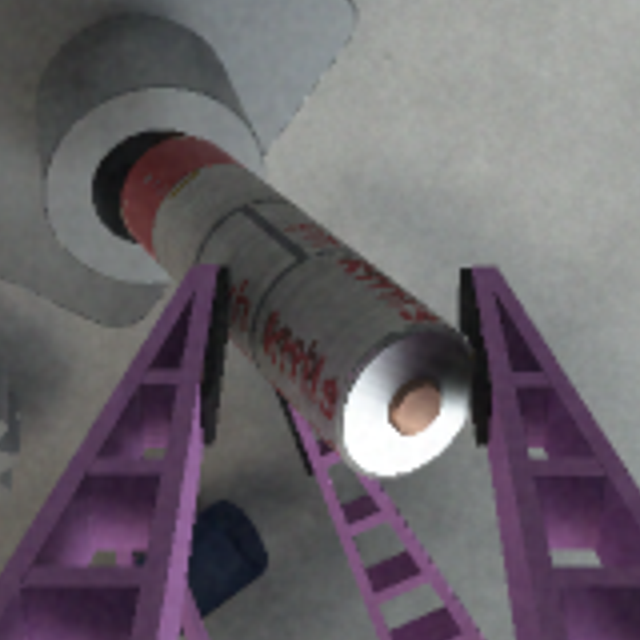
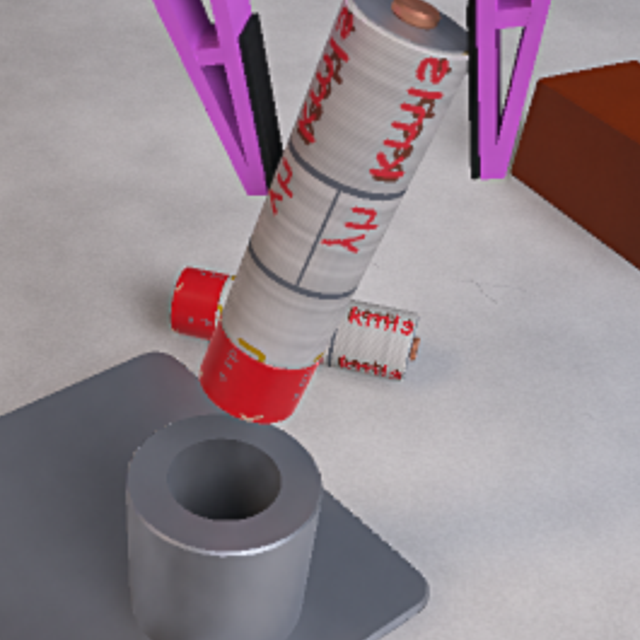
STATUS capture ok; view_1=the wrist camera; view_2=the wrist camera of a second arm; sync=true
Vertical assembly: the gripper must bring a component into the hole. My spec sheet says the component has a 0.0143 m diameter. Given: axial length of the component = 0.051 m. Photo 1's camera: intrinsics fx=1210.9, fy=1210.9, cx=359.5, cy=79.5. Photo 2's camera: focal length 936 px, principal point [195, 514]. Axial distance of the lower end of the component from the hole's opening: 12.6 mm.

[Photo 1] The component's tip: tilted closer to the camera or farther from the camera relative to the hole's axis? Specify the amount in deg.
1 degree farther
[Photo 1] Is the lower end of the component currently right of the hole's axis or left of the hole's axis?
Right
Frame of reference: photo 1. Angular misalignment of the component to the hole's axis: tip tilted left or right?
Left
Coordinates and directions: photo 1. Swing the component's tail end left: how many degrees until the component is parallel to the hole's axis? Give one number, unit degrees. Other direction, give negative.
15
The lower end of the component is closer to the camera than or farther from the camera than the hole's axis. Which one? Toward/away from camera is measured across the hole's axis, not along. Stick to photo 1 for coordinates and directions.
Closer
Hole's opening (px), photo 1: [157, 188]
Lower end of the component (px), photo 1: [178, 193]
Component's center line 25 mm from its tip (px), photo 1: [275, 280]
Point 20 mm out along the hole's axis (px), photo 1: [178, 268]
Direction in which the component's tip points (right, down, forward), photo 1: [-0.51, -0.27, 0.82]
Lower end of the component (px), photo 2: [247, 388]
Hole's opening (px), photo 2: [224, 478]
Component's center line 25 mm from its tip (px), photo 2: [316, 233]
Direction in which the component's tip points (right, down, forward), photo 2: [-0.29, 0.64, 0.71]
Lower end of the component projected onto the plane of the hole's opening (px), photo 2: [242, 454]
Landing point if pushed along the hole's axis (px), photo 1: [165, 148]
